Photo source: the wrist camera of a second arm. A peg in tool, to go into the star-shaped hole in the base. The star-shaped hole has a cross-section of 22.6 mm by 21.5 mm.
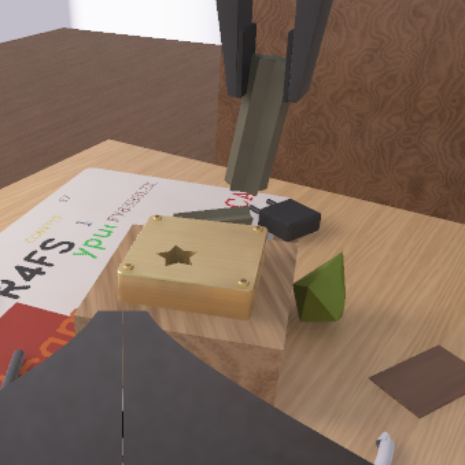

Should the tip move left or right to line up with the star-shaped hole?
Left

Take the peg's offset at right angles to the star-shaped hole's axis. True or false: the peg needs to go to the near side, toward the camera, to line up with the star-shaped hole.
True

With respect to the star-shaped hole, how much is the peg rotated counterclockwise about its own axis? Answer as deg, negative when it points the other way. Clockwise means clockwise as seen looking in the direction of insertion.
-15.2

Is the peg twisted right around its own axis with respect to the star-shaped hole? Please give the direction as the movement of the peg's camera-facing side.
No

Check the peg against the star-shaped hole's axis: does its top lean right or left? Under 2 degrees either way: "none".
Right

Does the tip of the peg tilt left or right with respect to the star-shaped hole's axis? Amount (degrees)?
8.4 degrees left

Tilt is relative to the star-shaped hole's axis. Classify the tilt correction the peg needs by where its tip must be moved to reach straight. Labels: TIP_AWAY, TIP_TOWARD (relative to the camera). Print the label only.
TIP_AWAY

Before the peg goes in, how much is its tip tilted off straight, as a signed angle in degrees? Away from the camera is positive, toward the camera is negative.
-4.5°

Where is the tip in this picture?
[244, 188]

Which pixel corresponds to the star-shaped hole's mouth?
[177, 256]

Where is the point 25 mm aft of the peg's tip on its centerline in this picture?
[256, 137]

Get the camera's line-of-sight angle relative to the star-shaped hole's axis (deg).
59.0

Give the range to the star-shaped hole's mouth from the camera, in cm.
28.8 cm

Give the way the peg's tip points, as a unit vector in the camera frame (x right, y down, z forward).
[-0.12, 0.83, 0.55]

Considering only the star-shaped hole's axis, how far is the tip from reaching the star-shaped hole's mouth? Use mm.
33.2 mm

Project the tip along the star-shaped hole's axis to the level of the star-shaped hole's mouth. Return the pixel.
[239, 246]

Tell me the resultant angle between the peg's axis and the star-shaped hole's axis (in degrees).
9.6
